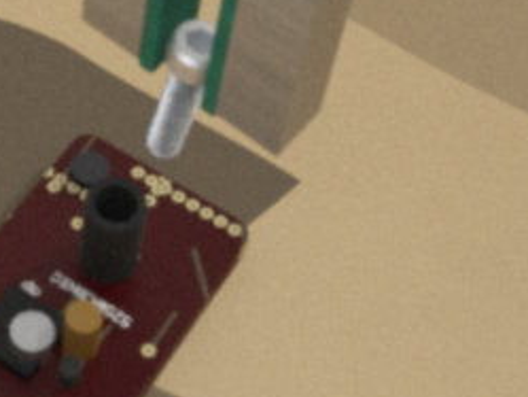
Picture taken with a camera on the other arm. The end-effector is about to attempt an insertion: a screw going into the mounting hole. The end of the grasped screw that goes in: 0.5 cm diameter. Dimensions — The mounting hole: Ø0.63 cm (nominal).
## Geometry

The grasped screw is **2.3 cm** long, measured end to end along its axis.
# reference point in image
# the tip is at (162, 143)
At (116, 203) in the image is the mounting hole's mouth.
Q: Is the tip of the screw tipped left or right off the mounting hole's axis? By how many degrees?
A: 7° left

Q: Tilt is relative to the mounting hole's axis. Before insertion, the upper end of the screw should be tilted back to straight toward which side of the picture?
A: Left

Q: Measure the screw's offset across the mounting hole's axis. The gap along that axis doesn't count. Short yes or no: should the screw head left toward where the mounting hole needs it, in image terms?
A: Yes

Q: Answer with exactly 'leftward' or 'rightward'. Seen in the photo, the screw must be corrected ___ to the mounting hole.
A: leftward

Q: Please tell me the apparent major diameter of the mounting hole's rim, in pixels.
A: 44

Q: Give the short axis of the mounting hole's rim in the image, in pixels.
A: 37

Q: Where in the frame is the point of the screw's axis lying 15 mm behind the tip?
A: (188, 78)

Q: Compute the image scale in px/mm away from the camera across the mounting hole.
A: 6.0

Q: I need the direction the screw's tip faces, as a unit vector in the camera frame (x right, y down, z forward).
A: [-0.16, 0.68, 0.71]

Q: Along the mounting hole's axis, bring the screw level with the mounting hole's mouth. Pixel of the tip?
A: (151, 208)
